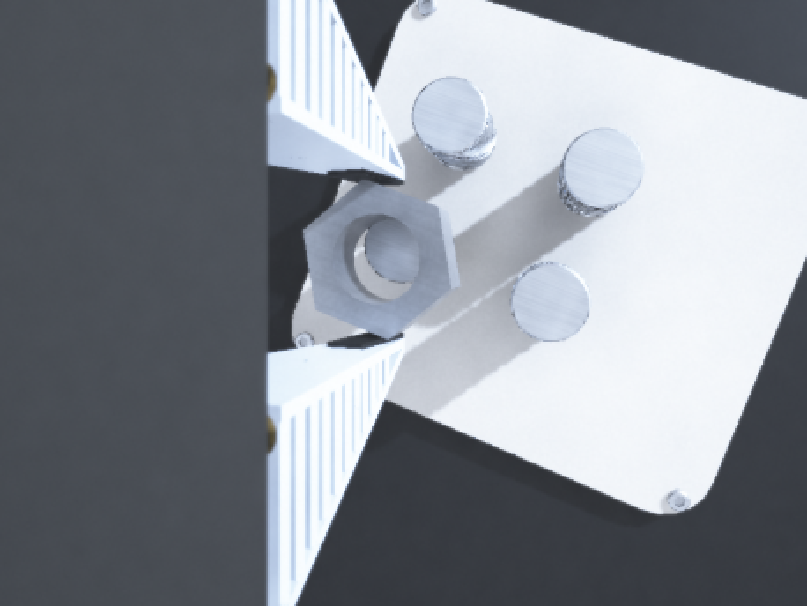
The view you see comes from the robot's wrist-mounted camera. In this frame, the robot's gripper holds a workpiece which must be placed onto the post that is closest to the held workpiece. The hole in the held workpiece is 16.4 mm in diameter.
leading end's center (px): (392, 259)
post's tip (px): (400, 245)
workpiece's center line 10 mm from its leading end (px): (380, 259)
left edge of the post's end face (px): (365, 245)
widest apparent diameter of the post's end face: 71 px
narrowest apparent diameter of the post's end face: 69 px
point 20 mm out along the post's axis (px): (374, 242)
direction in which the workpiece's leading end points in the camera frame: [0.17, 0.01, 0.98]

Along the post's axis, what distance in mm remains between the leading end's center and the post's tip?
Can't tell exactly when looking along the axis: roughly 0 to 9 mm. A look from the side would settle it.
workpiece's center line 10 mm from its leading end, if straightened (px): (380, 259)
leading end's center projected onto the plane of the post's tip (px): (393, 259)

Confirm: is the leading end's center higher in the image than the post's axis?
no

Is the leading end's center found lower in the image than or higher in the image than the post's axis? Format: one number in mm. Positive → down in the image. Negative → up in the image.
+3

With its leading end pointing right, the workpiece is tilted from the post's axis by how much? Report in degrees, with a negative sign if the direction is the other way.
0
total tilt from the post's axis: 0 deg
